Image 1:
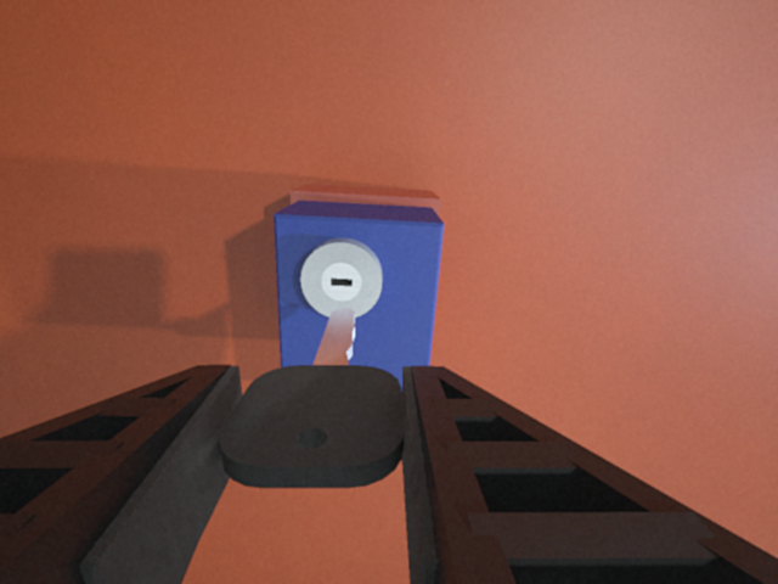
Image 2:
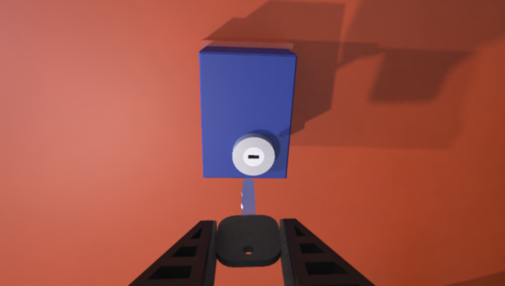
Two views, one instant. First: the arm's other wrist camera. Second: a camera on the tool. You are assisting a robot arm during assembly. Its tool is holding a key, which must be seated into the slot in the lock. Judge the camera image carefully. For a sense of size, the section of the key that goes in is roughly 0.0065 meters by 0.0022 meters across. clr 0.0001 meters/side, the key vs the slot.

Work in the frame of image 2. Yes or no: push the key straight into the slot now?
No. Roll the key 2° clockwise, as seen from its back end. Shift the key 4.1 mm right and 0.5 mm closer to the camera. Then slide it straight in.
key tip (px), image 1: (346, 312)
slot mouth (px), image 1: (341, 282)
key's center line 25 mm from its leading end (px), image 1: (334, 359)
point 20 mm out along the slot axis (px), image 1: (332, 306)
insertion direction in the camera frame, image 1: [0.00, -0.34, 0.94]
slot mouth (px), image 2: (253, 156)
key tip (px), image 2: (247, 179)
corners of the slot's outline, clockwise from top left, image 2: (248, 154), (259, 155), (259, 158), (247, 158)
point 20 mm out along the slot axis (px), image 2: (255, 173)
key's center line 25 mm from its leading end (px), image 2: (248, 210)
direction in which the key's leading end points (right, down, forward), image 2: [-0.03, -0.41, 0.91]
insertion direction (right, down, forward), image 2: [-0.05, -0.38, 0.93]
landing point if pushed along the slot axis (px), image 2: (246, 158)
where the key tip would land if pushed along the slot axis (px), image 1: (354, 280)

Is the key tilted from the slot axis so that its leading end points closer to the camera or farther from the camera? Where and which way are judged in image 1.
farther

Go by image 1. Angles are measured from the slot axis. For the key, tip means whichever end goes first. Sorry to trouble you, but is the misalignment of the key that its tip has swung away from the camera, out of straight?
Yes
